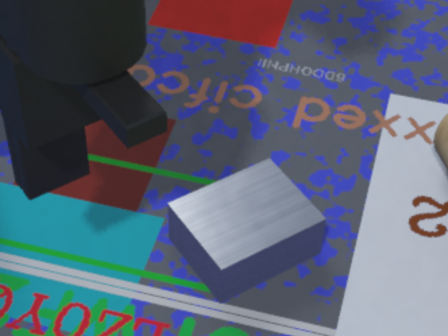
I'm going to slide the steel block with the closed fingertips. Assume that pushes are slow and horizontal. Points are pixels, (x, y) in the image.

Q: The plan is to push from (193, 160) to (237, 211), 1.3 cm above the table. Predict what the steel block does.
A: It slides along with almost no turn.
